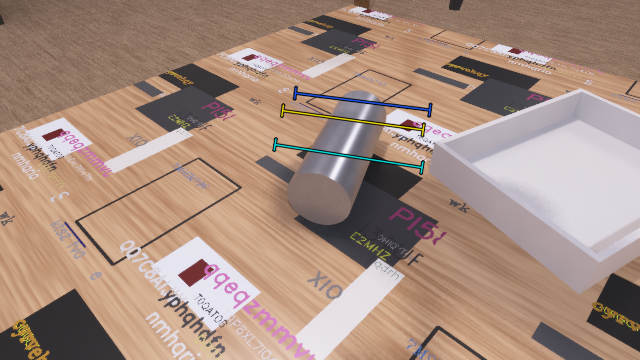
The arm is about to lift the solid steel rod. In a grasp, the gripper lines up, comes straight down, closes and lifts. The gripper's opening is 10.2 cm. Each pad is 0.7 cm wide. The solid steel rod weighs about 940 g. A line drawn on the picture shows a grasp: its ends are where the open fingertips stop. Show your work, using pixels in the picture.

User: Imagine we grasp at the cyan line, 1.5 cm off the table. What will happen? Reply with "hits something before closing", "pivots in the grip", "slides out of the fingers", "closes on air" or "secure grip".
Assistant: Open fingertips: (275, 144) and (422, 167)
Way in: clear.
The fingers overlap it by 2.4 cm from their tips.
Width at the pads: 3.9 cm
Once gripped, the pads press on it head-on.
Weight: about 940 g
Center of mass: (342, 151), 0.3 cm horizontally from the middle of where it's gripped
The pads can hold that.
Answer: secure grip
